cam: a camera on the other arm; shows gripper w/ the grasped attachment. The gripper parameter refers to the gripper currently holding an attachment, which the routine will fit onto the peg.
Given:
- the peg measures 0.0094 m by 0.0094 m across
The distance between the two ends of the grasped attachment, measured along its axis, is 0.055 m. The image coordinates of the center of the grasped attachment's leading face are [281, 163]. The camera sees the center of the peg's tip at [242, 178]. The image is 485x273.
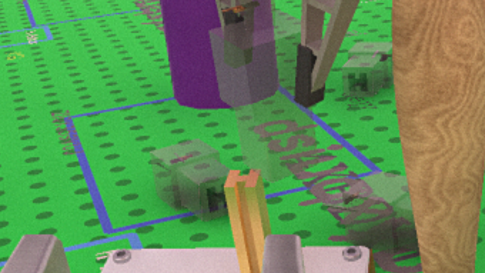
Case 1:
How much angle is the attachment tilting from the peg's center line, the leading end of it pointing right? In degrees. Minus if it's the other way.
-1
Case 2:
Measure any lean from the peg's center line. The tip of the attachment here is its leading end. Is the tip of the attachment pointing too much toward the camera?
Yes
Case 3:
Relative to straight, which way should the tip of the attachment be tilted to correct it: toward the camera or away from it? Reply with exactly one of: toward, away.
away
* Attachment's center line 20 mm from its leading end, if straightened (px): [271, 102]
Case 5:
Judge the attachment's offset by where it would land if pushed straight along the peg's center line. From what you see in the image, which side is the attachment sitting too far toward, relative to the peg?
The right
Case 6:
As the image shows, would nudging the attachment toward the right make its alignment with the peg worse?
Yes
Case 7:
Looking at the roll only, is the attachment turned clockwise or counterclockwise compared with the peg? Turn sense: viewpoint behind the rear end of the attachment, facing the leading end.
Counterclockwise
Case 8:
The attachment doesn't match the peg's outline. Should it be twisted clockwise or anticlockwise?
clockwise
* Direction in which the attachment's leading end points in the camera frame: [0.09, 0.87, 0.49]
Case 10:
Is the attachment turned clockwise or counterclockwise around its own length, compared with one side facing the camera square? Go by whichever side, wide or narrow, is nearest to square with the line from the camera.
Counterclockwise
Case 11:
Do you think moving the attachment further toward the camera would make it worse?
Yes
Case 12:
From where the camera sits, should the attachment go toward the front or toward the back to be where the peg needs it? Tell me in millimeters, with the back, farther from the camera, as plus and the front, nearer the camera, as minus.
+4.5 mm
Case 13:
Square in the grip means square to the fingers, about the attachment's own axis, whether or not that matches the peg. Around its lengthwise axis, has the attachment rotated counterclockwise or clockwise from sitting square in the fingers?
Clockwise
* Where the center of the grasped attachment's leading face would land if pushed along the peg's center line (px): [283, 179]
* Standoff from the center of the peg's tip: 5.5 mm
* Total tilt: 4 degrees
